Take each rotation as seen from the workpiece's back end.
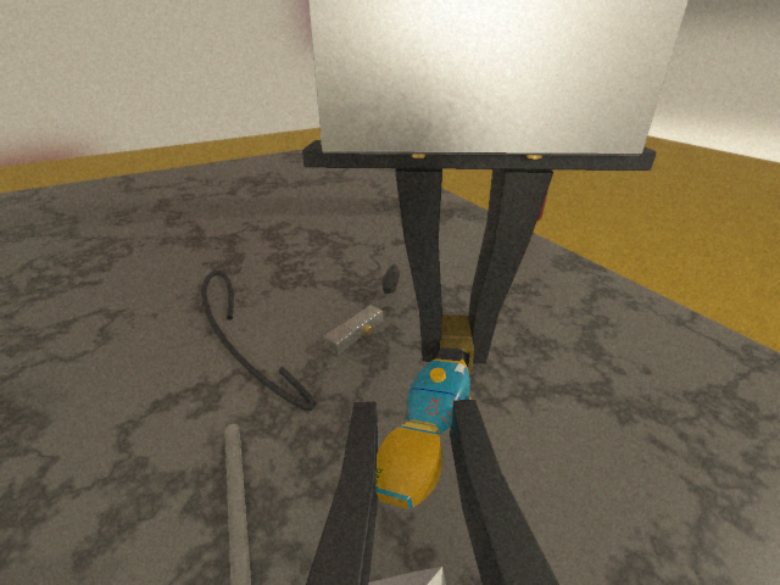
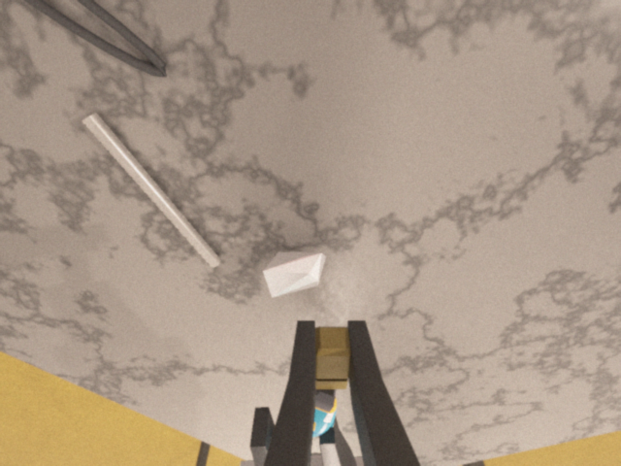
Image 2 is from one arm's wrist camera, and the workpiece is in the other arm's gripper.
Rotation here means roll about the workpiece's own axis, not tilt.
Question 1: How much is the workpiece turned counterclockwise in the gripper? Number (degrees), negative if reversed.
11.5

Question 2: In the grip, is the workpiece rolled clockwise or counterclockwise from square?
Counterclockwise
